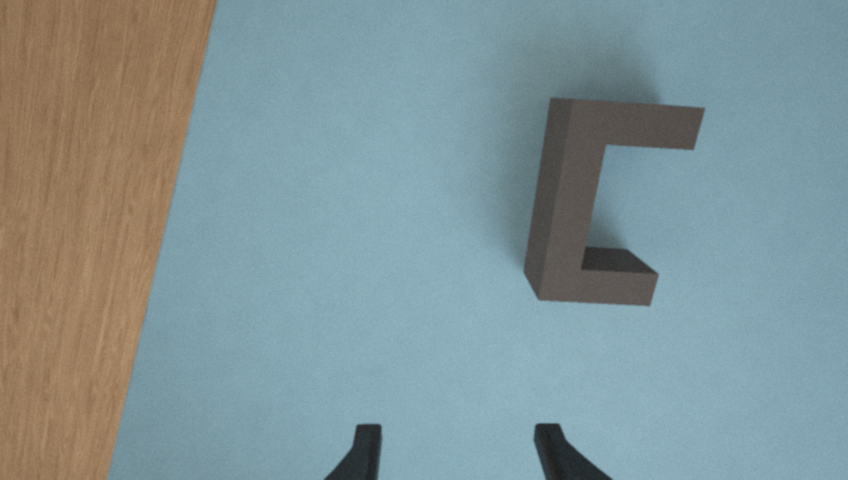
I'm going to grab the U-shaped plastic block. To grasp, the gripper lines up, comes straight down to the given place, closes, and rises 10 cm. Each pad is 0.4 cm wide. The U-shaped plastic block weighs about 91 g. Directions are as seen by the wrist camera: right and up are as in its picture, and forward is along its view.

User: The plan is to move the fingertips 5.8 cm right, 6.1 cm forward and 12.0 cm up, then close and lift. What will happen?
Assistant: A finger hits the U-shaped plastic block on the way in.

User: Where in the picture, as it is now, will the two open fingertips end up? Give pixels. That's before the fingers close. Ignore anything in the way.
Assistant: (529, 94) and (630, 94)
